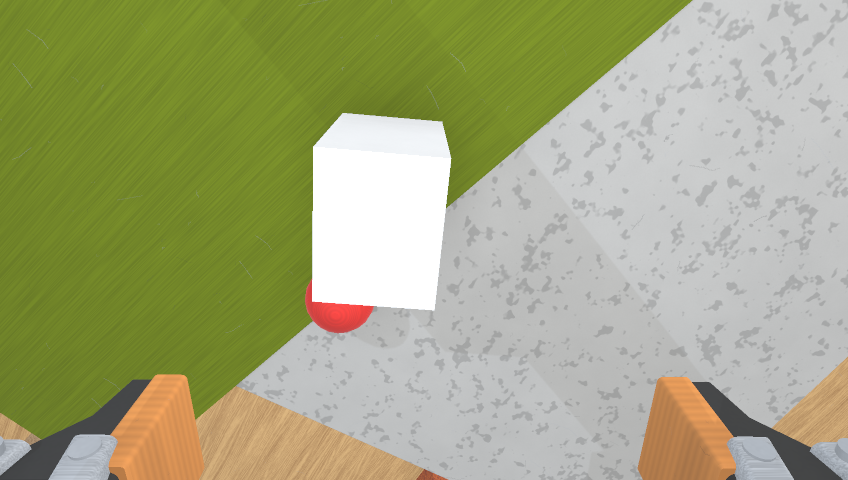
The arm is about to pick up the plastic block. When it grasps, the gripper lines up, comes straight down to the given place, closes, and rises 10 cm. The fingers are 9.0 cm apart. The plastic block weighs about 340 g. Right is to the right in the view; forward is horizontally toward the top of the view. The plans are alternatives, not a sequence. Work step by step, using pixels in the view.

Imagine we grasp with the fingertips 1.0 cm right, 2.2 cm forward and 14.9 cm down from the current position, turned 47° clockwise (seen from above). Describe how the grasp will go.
Open fingertips: [372, 72] and [504, 219]
Their height above the table: 7.4 cm
Way in: clear.
The fingers overlap it by 1.7 cm from their tips.
They meet a corner or a slope.
That's too steep for friction to hold.
Answer: It slips out as the fingers close.

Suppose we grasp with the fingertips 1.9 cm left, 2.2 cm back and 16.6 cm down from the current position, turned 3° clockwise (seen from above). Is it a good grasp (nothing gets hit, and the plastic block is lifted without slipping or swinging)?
Open fingertips: [294, 223] and [470, 233]
Their height above the table: 5.7 cm
Way in: clear.
The fingers overlap it by 3.4 cm from their tips.
Width at the pads: 5.7 cm
Once gripped, the pads press on it head-on.
Weight: about 340 g
Center of mass: [384, 201], 1.1 cm horizontally from the middle of where it's gripped
The pads can hold that.
Answer: Yes
